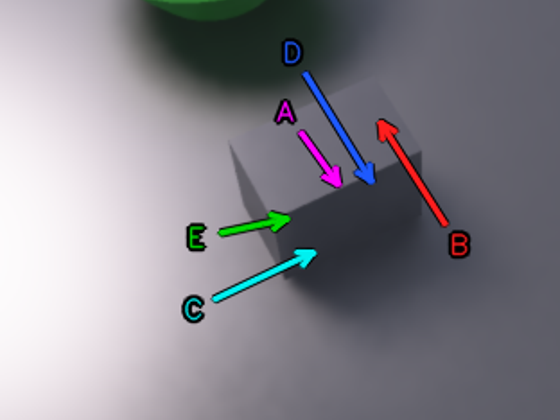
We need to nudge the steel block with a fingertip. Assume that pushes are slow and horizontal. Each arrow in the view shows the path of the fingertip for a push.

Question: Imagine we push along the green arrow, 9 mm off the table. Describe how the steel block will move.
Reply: It slides along with almost no turn.
